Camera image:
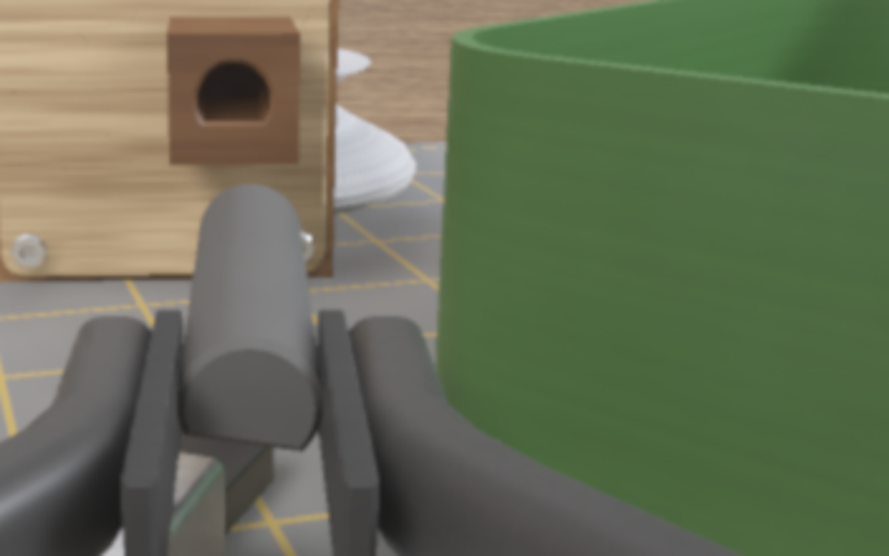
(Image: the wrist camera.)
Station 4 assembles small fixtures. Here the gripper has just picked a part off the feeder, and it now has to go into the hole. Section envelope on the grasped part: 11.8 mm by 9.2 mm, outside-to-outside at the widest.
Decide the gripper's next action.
Swing the part's back end 2° right, pivoting on its tip. Turn it 9° counterclockwise, as seen from its back end. Shift the part 3 mm up in the image. Then slide it straight in.

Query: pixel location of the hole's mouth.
[233, 100]

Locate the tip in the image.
[250, 231]

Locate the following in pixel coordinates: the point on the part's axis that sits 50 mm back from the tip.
[249, 408]

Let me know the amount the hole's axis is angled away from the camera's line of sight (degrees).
10°

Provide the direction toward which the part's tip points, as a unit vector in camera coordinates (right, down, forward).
[0.00, -0.32, 0.95]

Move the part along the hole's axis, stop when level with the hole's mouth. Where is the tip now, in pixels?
[233, 119]

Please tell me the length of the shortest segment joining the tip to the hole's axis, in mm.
3 mm
